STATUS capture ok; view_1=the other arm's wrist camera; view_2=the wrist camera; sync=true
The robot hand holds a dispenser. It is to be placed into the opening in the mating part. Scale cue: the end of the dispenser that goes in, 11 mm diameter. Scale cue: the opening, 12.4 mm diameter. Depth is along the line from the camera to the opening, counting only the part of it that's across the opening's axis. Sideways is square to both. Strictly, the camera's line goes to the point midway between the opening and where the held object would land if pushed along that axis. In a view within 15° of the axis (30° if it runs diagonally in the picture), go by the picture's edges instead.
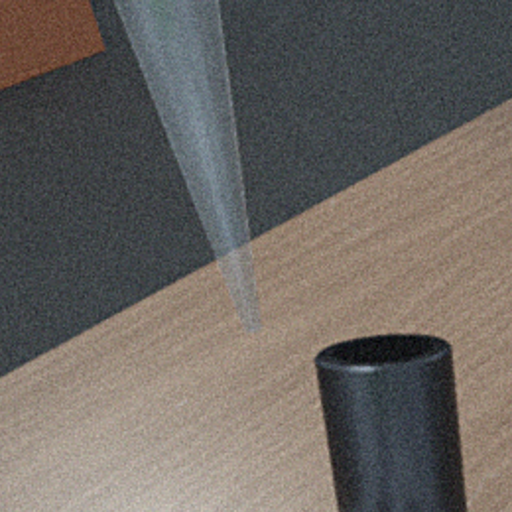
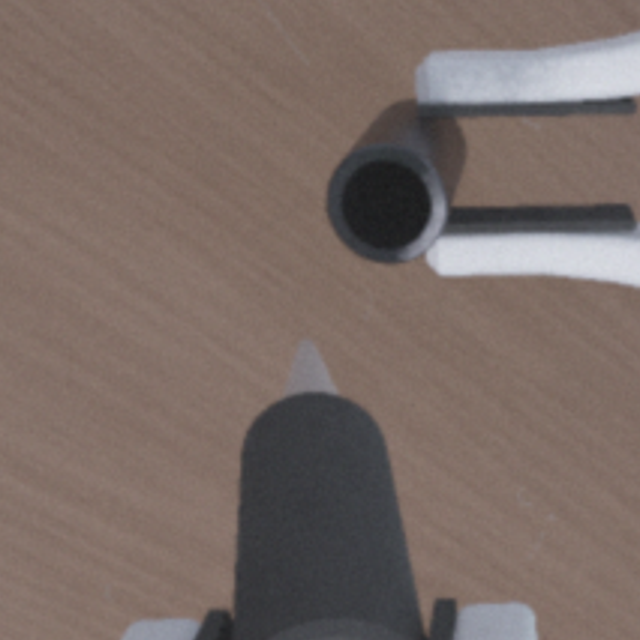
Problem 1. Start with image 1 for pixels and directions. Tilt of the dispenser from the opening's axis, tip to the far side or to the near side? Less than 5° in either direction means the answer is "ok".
far side
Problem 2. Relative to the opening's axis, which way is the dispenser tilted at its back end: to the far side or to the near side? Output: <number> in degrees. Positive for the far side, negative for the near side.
-10
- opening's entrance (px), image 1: (383, 349)
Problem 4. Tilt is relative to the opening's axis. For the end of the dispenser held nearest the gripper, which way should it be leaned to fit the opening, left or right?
right
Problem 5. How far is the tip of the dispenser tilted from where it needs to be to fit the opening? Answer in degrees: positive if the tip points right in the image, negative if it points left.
+3°
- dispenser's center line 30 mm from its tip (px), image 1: (191, 90)
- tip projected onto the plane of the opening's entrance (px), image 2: (307, 345)
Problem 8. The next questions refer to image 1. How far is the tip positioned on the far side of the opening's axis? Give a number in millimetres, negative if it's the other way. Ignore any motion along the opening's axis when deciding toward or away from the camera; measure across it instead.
17
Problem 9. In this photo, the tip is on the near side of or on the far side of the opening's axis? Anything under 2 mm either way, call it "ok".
far side
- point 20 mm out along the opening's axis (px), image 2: (367, 240)
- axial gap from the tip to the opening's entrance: 0 mm
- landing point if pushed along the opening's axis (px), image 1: (253, 332)
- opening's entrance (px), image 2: (386, 205)
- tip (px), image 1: (253, 329)
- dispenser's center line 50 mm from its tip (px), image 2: (317, 487)
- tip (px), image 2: (306, 346)
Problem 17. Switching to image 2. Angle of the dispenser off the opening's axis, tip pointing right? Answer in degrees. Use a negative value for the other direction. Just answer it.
-9
